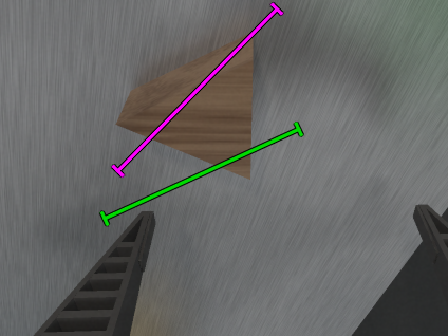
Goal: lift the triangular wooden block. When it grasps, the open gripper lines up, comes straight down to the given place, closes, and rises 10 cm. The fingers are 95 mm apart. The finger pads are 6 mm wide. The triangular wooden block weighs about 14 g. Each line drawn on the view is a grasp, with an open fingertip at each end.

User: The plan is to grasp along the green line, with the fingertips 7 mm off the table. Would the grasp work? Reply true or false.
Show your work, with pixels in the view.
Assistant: Open fingertips: (104, 218) and (298, 129)
Way in: clear.
The fingers overlap it by 14 mm from their tips.
They only catch its edge, so the first finger pushes it aside.
Answer: false
